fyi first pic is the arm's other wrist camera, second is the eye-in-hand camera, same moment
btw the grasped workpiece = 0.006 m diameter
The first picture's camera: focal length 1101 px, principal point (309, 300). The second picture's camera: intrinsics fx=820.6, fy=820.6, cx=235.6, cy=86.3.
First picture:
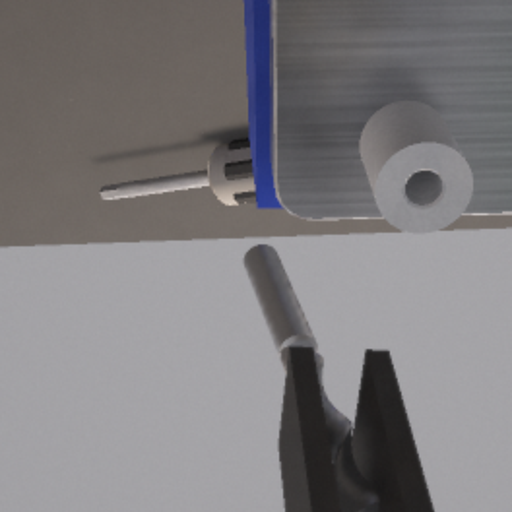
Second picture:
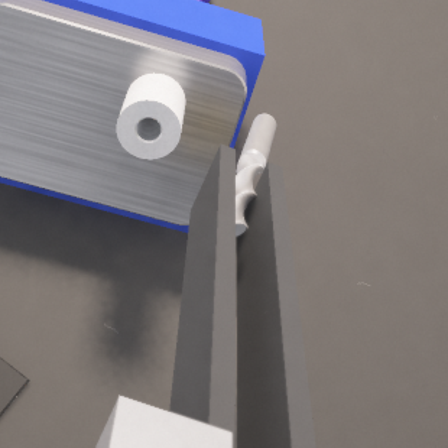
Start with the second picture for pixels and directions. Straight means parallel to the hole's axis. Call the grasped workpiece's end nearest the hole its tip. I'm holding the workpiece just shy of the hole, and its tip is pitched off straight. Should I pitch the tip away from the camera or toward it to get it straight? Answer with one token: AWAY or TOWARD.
TOWARD
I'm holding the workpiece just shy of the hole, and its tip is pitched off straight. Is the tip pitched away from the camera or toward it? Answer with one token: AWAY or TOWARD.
AWAY
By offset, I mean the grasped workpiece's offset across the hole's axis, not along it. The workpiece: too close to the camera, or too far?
Too close
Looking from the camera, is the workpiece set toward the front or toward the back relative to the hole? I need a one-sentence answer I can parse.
It is set toward the front.
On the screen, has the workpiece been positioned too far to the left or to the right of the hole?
It has been positioned too far to the right.
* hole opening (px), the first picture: (424, 189)
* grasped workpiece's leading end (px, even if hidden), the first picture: (260, 258)
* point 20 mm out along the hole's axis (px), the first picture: (447, 243)
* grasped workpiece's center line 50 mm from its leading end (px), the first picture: (337, 447)
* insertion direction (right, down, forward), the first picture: [-0.09, -0.50, 0.86]
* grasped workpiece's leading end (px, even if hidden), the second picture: (264, 124)
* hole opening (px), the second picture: (148, 130)
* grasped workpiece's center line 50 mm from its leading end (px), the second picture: (239, 202)
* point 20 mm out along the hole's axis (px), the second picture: (140, 164)
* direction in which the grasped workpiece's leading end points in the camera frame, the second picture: [0.13, -0.26, 0.96]
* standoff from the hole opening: 1.7 mm
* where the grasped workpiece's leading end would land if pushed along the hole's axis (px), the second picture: (264, 121)
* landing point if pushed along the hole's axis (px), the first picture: (259, 253)
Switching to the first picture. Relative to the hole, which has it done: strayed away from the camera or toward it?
away
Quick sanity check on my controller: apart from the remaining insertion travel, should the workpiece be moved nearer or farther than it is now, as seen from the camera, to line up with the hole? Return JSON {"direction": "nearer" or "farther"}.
{"direction": "nearer"}
